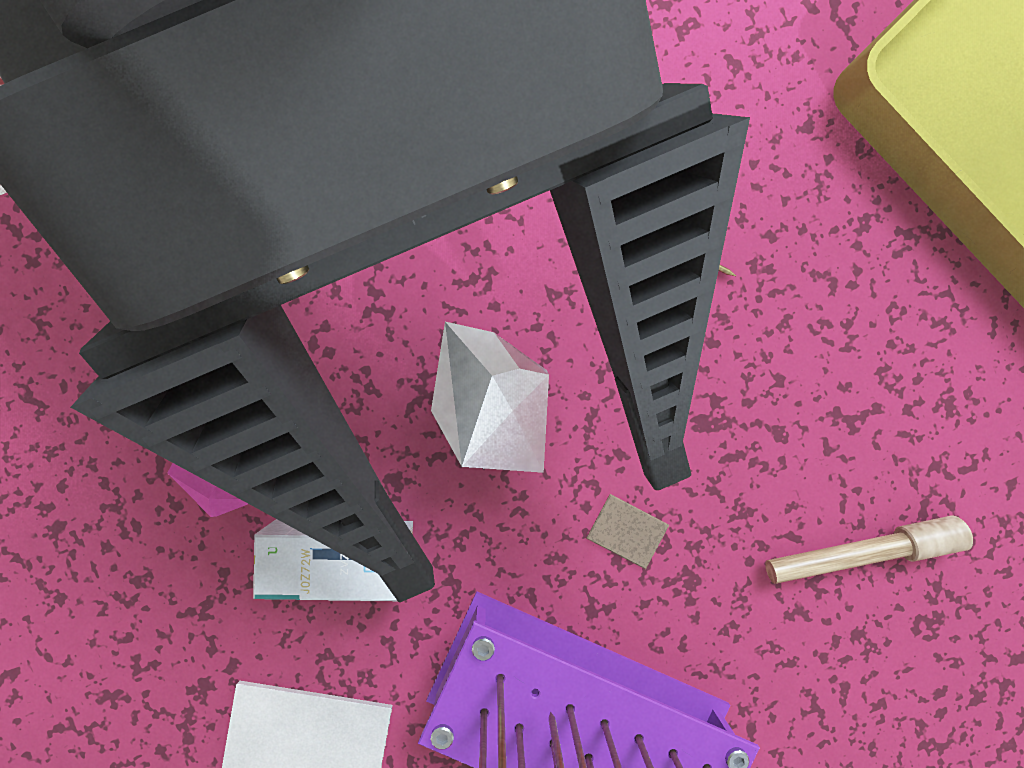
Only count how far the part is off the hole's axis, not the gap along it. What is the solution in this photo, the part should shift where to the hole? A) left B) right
A
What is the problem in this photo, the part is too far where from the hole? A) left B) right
B
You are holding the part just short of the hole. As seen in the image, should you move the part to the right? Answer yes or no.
No
